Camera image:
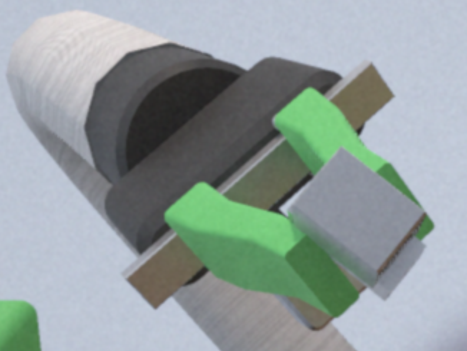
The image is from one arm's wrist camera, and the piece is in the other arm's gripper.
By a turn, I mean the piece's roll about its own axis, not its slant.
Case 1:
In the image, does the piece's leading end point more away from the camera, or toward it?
toward
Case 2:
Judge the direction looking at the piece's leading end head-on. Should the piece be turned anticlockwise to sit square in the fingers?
no
